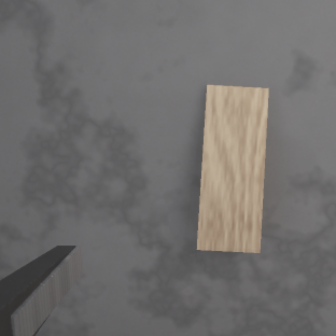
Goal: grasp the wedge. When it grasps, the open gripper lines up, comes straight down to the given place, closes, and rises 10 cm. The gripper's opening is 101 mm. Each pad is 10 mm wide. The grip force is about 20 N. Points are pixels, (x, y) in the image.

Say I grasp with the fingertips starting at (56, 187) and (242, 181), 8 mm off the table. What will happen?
A finger hits the wedge on the way in.
